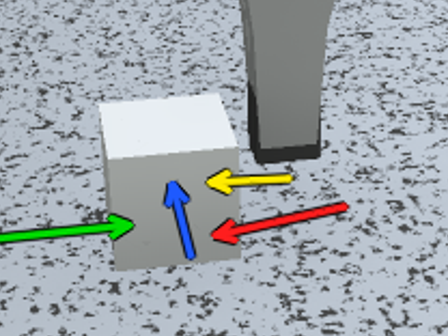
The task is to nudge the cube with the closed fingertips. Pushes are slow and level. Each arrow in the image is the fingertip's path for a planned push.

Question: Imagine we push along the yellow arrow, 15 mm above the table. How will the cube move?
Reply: It slides along with almost no turn.

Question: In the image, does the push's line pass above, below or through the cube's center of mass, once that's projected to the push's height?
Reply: Through it

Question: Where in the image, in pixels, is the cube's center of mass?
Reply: (168, 180)

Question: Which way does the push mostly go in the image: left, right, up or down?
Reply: left

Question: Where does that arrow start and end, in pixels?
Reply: From (289, 178) to (211, 182)
